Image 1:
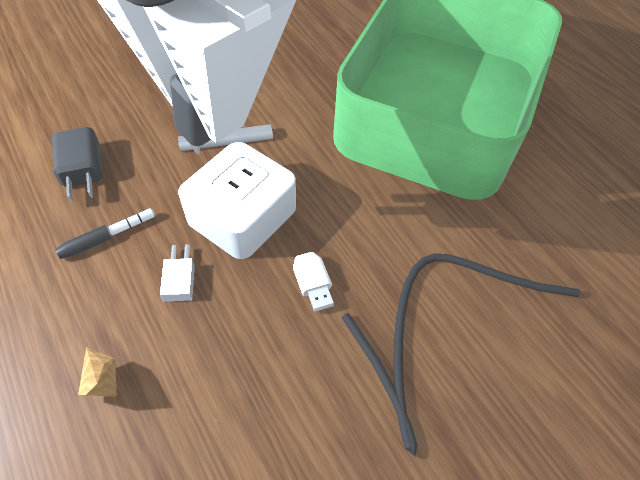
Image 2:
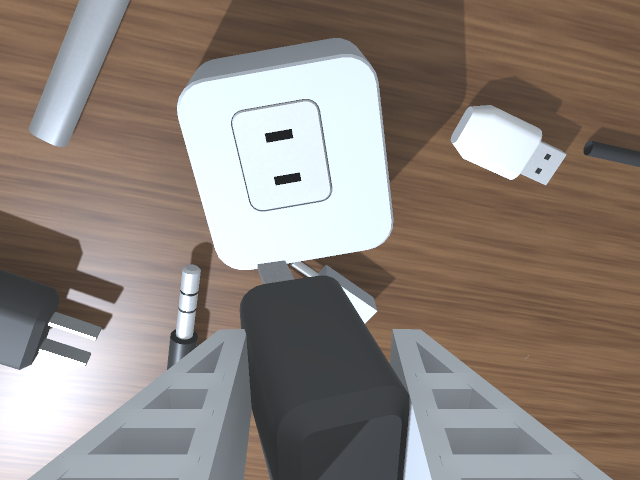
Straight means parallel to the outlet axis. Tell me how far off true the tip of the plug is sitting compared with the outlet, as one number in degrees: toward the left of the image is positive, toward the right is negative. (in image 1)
7°
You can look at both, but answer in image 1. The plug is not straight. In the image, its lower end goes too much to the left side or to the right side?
left
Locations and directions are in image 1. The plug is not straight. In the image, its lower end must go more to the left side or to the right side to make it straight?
right
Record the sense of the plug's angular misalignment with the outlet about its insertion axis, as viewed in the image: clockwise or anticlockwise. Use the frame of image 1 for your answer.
clockwise
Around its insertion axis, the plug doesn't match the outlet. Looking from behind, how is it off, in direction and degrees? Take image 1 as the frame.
Clockwise by 9°
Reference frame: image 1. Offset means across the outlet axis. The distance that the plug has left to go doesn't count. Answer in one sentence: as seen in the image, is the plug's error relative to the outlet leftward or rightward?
Its error is leftward.
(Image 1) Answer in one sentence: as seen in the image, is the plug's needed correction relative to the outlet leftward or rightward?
Its needed correction is rightward.
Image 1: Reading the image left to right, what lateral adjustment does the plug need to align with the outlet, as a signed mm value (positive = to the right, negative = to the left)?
+16.8 mm
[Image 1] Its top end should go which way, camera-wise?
Away from the camera.
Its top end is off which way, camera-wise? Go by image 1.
Toward the camera.
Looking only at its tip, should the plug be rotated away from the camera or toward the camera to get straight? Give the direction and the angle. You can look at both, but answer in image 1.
Toward the camera, 11°
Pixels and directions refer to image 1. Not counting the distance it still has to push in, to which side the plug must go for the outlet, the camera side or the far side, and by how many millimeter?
To the far side, 6.0 mm.
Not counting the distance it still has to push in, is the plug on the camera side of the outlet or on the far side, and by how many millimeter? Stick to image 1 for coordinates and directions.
On the camera side, 6.0 mm.
